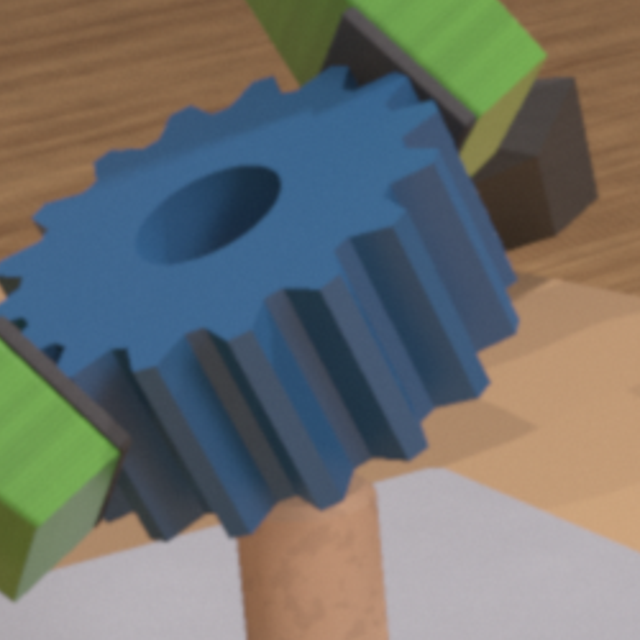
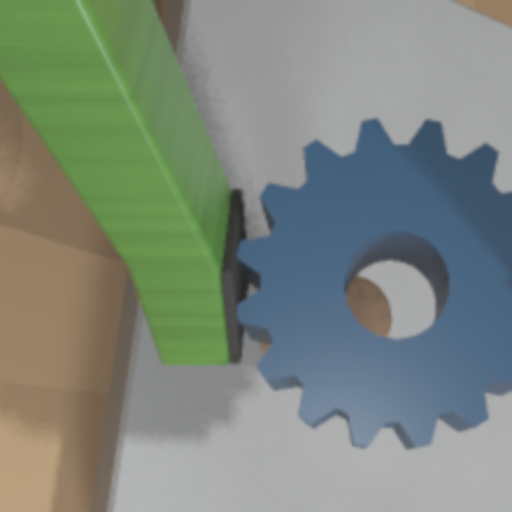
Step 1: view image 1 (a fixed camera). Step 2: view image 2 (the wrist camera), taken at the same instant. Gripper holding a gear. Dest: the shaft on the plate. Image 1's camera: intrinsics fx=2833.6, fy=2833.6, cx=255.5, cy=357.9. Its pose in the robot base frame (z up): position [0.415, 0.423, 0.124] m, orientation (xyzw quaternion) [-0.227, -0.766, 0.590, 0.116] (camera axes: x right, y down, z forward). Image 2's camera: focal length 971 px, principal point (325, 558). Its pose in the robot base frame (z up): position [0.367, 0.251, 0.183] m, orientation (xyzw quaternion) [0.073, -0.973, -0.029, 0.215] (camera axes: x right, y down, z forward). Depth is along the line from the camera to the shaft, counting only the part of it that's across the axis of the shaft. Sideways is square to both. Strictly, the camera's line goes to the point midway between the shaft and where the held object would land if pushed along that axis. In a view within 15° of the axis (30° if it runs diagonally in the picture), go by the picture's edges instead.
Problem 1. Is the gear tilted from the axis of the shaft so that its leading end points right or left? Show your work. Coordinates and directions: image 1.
Leading end at (295, 377)
10 mm back along its center line: (247, 287)
If it were straight, that would be at (285, 265)
The difference has a component of 39.6 px left
At about 11.76 px/mm, that's 39.6 / 11.76 = 3.4 mm
Its tail end leans asin(3.4 / 10) = 20° that way, so its leading end points right
Answer: Right
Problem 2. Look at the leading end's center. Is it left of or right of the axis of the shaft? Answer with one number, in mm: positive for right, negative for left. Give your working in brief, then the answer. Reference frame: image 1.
Leading end at (295, 377), shaft at (303, 486)
Gap along the axis ≈ 10.1 mm
Pushed straight on, it lands at (305, 487)
Its miss has a component of 1.7 px right
Scale that way ≈ 11.44 px/mm
Offset = 1.7 / 11.44 = 0.1 mm
Answer: 0.1
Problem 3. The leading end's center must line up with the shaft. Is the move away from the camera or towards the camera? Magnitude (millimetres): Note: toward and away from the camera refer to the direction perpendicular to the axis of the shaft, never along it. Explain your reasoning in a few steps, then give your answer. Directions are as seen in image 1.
Image 1: leading end at (295, 377), shaft at (303, 486)
Image 2: leading end at (389, 308), shaft at (359, 315)
Let g be the gap along the axis, d the offset away from image 1's camera, and s the offset to the right in image 1
s ≈ 0.1 mm
In image 1 it looks 9.5 mm out along the axis: 0.95 g + 0.32 d = 9.5
In image 2 it looks 4.6 mm out along the axis: 0.46 g + 0.74 d + 0.48 s = 4.6
Solving: g = 10.0 mm, d = -0.1 mm
Answer: Away, 0.1 mm
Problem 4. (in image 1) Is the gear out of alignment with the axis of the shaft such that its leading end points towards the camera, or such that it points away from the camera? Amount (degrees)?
Away, 16°
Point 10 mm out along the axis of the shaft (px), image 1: (293, 377)
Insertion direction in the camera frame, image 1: [0.09, 0.96, 0.28]
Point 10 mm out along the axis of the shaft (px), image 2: (389, 306)
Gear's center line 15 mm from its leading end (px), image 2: (395, 289)
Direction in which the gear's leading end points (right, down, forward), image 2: [0.01, -0.09, 1.00]
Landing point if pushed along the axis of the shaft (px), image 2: (359, 317)
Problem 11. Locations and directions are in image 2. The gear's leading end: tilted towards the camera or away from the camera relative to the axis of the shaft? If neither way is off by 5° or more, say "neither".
Away
